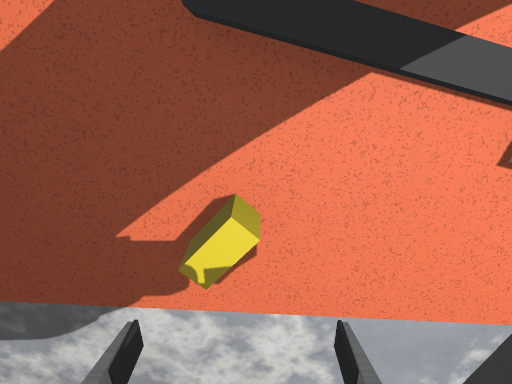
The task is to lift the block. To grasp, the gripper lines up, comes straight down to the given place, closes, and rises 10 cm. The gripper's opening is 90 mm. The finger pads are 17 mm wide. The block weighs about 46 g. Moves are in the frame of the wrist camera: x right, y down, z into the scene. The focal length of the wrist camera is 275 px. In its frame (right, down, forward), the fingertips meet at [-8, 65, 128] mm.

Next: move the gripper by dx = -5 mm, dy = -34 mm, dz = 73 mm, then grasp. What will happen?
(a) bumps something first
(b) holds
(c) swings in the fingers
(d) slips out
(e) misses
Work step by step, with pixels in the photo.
Open fingertips: [175, 234] and [298, 234]
Their height above the table: 15 mm
Way in: clear.
The fingers overlap it by 23 mm from their tips.
Width at the pads: 40 mm
Once gripped, the pads press on it head-on.
Weight: about 46 g
Center of mass: [221, 239], 2 mm horizontally from the middle of where it's gripped
The pads can hold that.
Answer: b

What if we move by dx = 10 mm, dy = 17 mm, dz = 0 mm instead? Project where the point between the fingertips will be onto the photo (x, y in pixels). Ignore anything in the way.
[259, 368]

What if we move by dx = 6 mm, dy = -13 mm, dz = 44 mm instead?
[252, 275]

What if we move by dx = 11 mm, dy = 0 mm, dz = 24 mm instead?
[260, 310]
